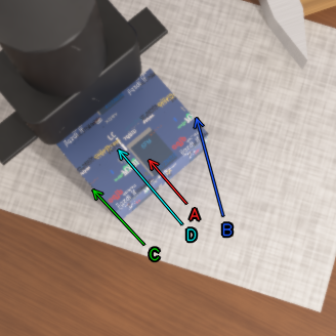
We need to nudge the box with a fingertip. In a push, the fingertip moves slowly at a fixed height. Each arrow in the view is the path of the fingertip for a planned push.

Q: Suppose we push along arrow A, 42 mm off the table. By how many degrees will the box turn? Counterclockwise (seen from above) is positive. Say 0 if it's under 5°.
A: 0
